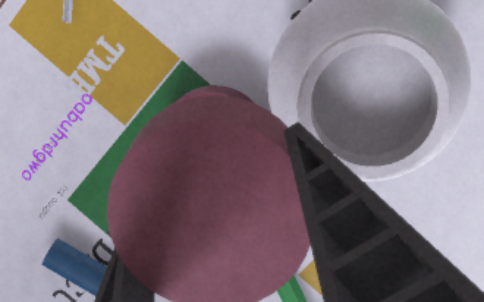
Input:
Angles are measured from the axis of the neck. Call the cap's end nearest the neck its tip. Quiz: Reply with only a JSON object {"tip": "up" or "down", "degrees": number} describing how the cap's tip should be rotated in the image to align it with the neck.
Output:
{"tip": "down", "degrees": 7}

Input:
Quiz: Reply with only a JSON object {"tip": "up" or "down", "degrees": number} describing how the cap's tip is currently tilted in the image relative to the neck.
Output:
{"tip": "up", "degrees": 7}

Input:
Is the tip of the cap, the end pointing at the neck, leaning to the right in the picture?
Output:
No

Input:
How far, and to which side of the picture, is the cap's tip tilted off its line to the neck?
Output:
3° to the left

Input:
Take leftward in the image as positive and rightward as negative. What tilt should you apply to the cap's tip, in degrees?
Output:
-3°

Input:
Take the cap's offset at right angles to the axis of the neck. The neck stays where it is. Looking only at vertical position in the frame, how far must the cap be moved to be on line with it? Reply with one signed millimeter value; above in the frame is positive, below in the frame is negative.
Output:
+17.0 mm

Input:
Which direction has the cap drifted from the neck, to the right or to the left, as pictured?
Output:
It has drifted to the left.
